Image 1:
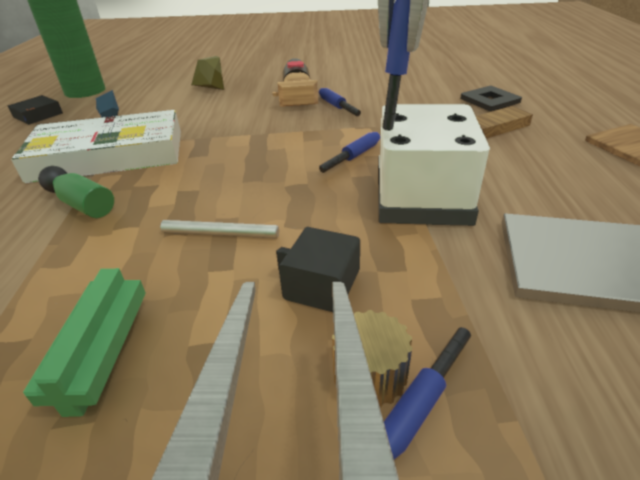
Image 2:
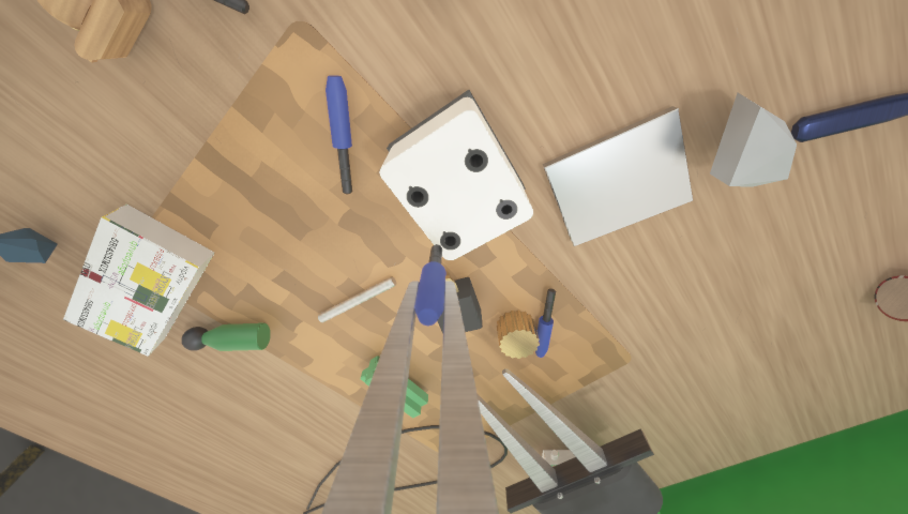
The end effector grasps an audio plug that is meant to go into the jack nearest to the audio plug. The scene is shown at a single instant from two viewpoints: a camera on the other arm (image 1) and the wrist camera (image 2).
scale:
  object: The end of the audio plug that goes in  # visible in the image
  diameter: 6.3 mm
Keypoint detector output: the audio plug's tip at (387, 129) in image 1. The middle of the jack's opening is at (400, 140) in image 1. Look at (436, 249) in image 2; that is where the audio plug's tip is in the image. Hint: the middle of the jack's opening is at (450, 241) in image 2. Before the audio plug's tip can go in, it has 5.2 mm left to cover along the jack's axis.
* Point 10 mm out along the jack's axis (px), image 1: (401, 123)
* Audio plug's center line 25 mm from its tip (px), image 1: (394, 82)
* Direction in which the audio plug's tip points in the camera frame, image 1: [-0.07, 0.86, 0.50]
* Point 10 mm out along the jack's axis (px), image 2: (450, 250)
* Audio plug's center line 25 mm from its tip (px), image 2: (434, 268)
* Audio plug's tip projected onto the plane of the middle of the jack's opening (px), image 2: (437, 244)
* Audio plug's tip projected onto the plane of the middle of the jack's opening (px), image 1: (387, 138)

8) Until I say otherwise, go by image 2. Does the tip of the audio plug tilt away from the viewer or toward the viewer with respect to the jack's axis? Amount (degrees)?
Away, 10 deg

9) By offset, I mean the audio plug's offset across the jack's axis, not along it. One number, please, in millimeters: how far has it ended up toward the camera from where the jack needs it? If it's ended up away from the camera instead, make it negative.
-2.5 mm

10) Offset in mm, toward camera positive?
-2.5 mm
